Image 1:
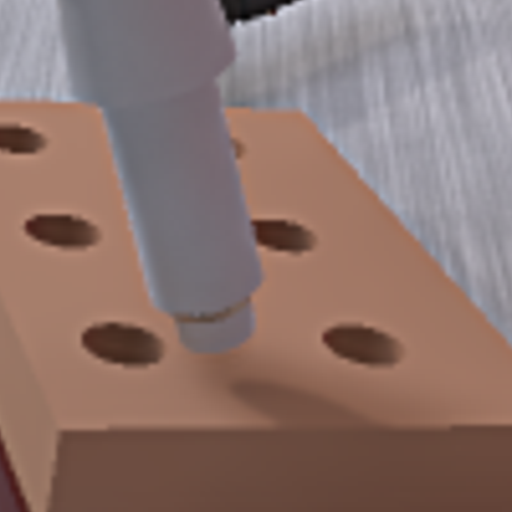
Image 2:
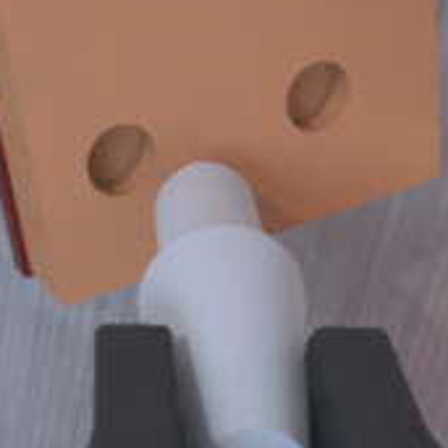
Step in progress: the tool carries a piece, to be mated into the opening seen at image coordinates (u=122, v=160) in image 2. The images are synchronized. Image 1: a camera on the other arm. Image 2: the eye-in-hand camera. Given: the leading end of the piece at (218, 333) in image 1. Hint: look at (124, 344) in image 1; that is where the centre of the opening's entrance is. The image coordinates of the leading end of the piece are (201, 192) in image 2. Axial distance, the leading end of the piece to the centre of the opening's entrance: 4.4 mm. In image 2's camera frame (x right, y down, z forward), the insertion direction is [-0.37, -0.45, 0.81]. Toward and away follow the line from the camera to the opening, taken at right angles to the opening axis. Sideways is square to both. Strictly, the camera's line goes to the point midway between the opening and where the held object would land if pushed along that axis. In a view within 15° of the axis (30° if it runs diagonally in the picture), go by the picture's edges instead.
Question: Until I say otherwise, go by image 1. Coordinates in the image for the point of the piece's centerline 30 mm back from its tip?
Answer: (155, 81)
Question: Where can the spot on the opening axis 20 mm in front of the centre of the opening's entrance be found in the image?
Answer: (151, 176)
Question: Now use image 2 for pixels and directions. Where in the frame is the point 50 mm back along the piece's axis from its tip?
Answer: (236, 389)
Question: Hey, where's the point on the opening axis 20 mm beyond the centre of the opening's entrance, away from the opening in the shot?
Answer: (188, 217)
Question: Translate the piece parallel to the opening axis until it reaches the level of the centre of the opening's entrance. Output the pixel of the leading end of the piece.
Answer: (187, 180)
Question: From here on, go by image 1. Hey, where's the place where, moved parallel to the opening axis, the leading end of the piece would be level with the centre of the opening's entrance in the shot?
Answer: (212, 369)
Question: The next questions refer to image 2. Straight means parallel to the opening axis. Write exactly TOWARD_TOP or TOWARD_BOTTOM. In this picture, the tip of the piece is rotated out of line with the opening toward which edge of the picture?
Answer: TOWARD_TOP
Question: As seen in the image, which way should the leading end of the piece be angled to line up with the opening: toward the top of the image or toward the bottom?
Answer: bottom
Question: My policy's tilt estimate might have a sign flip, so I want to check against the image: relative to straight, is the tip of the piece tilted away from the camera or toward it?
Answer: The tip is tilted away from the camera.
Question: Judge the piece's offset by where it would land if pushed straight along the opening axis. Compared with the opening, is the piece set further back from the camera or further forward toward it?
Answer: Further back
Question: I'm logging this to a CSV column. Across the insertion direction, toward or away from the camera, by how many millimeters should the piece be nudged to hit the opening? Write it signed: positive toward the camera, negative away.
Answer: 10
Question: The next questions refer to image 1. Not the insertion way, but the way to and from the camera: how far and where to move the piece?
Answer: 2 mm farther from the camera
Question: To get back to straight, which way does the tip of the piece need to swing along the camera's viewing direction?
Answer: Toward the camera
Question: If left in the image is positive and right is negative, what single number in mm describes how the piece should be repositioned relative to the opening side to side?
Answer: +10 mm
